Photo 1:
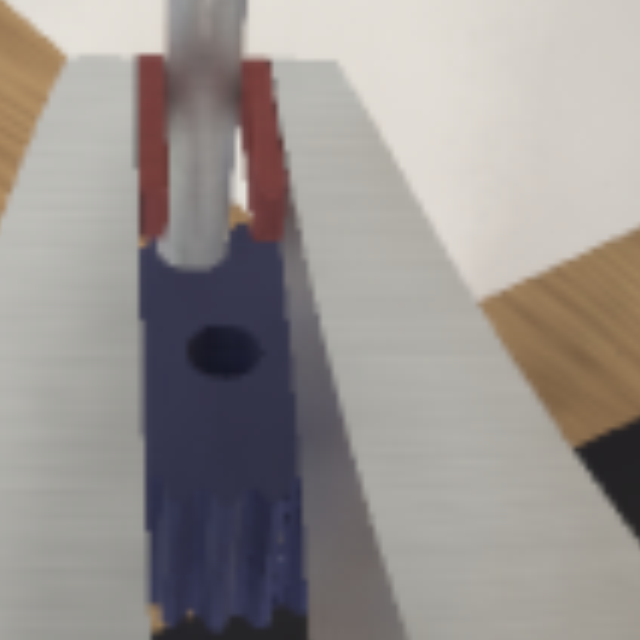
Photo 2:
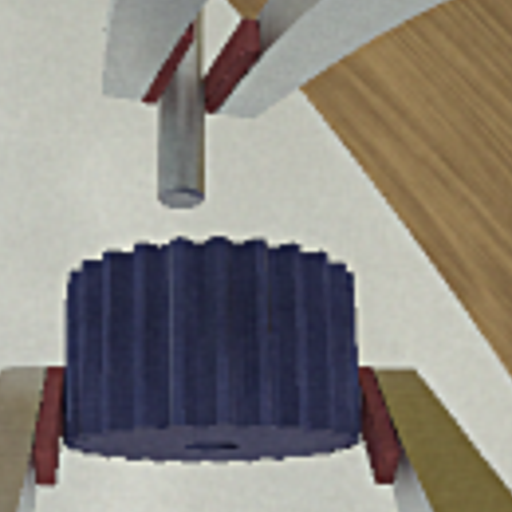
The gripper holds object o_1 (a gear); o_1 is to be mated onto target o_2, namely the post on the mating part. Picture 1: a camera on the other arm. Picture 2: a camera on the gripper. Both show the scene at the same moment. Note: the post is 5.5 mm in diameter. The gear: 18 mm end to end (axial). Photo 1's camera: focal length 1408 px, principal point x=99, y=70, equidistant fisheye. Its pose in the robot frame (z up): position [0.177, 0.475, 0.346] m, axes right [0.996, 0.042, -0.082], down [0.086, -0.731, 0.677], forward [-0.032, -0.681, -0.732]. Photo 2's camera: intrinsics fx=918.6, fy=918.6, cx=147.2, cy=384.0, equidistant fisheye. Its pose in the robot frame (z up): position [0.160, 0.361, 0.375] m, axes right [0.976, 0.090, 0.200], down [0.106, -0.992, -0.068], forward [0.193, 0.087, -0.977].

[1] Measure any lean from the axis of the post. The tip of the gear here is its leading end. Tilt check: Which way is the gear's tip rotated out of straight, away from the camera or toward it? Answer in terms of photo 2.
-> The tip is rotated 2° toward the camera.
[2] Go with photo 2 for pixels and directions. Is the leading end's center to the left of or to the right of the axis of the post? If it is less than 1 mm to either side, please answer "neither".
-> right
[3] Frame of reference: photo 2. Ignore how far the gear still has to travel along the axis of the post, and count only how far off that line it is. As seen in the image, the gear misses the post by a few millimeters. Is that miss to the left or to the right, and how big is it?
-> To the right, 3.3 mm
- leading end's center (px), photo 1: x=224, y=351
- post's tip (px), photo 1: x=191, y=250
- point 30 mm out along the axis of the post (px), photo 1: x=174, y=493
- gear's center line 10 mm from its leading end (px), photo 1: x=218, y=428
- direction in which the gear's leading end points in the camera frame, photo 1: [-0.01, -0.81, -0.58]
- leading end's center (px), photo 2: x=210, y=285
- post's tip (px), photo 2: x=180, y=201
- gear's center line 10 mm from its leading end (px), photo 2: x=211, y=373
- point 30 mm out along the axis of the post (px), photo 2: x=179, y=461
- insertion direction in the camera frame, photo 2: [0.02, -0.97, 0.23]
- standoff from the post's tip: 10.2 mm
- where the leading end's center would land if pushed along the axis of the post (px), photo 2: x=209, y=202
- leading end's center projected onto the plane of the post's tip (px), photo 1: x=232, y=258
